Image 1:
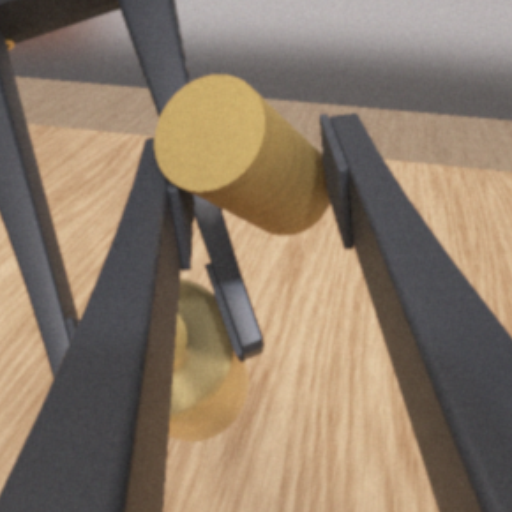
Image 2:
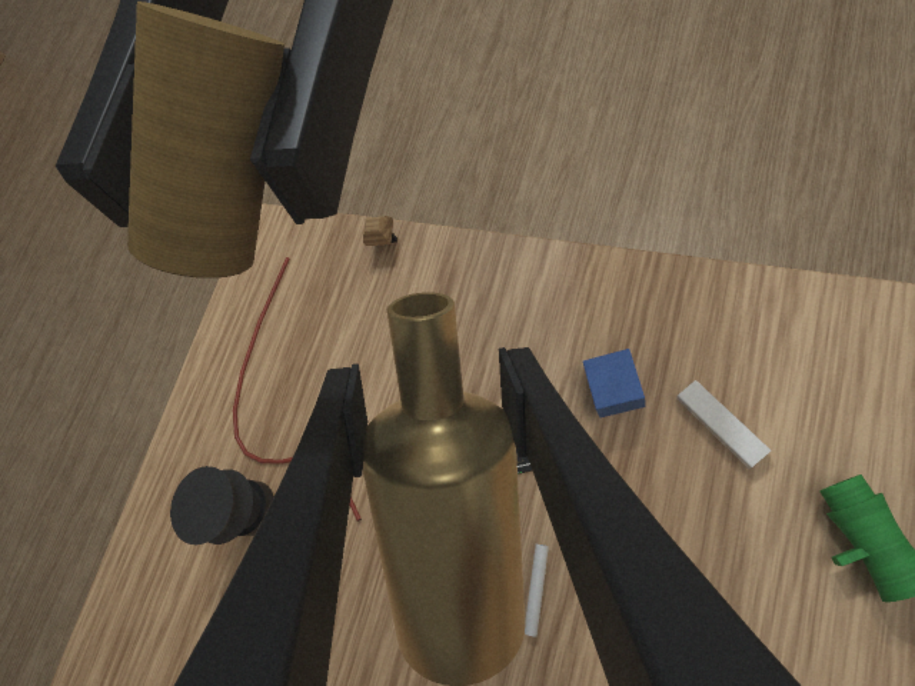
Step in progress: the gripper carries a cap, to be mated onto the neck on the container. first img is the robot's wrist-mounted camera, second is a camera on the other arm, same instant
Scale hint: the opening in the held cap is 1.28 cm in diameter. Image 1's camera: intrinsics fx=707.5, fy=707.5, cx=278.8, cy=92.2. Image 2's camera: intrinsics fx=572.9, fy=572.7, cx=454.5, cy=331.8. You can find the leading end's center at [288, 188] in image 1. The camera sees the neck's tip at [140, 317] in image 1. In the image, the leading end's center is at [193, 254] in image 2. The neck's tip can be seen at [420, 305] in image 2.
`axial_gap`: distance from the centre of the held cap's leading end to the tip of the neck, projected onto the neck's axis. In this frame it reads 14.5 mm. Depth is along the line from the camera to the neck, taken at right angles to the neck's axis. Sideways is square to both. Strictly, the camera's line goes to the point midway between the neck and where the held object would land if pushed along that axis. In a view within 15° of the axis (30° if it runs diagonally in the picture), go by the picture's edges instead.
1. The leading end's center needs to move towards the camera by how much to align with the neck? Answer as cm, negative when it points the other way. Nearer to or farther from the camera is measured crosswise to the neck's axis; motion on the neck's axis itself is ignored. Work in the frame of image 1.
+0.7
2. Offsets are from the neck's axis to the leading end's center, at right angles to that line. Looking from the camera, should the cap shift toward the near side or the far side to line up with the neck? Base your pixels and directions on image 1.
Near side
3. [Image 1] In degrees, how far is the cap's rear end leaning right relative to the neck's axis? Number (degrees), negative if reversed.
-21
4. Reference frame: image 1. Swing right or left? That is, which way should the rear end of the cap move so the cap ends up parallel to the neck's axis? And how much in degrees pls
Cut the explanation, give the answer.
right, 21°
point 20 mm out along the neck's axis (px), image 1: [113, 287]
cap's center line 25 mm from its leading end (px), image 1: [222, 141]
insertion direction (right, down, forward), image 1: [0.02, 0.50, 0.87]
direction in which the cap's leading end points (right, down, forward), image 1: [0.36, 0.37, 0.86]
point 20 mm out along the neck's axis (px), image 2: [404, 180]
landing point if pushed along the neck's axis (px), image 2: [221, 346]
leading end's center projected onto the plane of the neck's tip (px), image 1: [288, 218]
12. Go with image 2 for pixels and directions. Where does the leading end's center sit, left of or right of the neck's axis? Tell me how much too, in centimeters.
left, 3.1 cm
